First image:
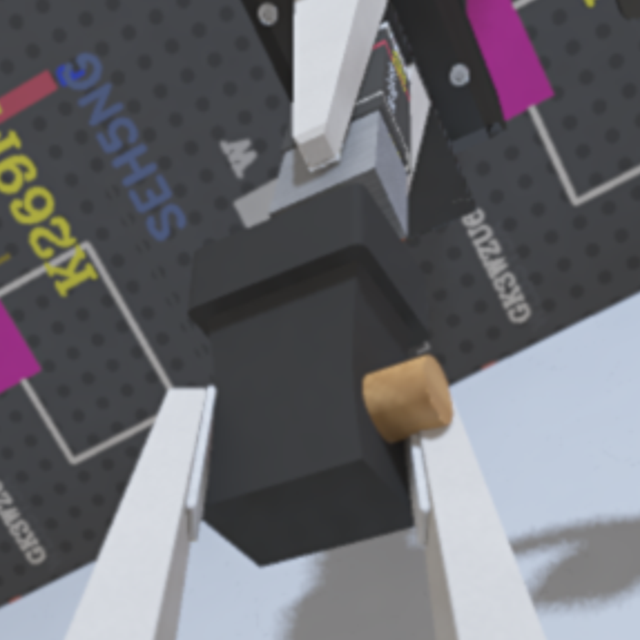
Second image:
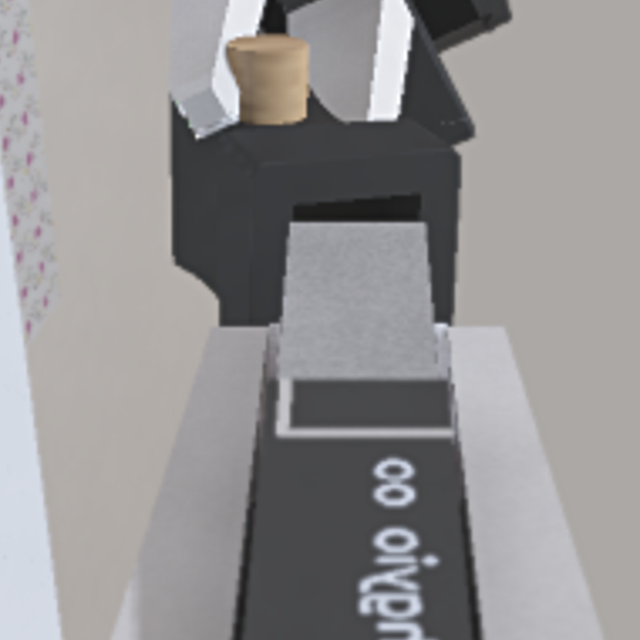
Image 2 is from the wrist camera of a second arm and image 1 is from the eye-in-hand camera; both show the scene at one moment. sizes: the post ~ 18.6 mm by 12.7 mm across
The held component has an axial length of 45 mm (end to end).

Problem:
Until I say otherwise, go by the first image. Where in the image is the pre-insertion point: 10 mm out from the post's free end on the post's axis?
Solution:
(334, 250)
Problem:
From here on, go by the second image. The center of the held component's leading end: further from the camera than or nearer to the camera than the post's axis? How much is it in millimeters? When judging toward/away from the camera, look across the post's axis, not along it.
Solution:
4 mm further
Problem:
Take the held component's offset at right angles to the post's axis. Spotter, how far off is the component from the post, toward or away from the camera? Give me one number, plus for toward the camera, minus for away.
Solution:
-4 mm
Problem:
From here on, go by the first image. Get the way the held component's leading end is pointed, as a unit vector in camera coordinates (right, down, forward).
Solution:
[0.02, -0.81, 0.59]
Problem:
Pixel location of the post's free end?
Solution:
(337, 225)
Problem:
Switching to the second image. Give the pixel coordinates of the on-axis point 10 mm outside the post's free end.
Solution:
(357, 261)
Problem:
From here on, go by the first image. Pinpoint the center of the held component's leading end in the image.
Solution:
(310, 265)
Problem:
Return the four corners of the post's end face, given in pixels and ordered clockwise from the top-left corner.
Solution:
(268, 213), (374, 166), (407, 237), (302, 280)
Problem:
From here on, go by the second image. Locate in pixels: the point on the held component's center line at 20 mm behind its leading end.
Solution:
(296, 228)
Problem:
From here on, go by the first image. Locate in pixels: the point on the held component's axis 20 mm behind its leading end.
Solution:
(309, 367)
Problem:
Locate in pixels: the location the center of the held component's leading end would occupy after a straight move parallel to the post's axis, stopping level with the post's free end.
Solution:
(316, 235)
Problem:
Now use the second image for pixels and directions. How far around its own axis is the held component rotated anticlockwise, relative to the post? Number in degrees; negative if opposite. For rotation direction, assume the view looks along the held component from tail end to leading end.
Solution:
+3
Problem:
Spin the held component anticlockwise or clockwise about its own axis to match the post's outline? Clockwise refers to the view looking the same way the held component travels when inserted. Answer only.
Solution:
Clockwise
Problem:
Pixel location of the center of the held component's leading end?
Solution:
(355, 289)
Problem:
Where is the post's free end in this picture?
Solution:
(357, 308)
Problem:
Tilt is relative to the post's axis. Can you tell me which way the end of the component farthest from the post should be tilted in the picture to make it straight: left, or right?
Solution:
Right
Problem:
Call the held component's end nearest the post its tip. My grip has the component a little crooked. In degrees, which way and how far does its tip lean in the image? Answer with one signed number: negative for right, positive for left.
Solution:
-20°
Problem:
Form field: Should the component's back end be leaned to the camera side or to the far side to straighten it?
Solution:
The back end should be leaned 6° to the camera side.
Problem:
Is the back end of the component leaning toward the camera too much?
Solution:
No
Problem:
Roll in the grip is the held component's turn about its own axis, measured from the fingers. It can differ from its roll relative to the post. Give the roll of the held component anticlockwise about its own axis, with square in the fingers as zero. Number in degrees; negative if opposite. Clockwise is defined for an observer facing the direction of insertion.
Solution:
+30
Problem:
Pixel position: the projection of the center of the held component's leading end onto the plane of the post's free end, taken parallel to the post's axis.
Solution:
(355, 343)
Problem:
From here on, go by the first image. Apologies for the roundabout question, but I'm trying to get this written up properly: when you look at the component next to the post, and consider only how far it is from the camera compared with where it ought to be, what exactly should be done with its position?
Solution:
Move it closer to the camera
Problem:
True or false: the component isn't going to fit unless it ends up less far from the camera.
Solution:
True
